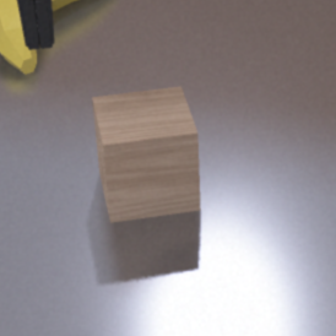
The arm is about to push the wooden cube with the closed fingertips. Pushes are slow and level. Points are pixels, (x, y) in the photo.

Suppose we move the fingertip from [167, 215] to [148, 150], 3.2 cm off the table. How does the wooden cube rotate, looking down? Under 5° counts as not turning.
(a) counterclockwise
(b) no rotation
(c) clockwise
b
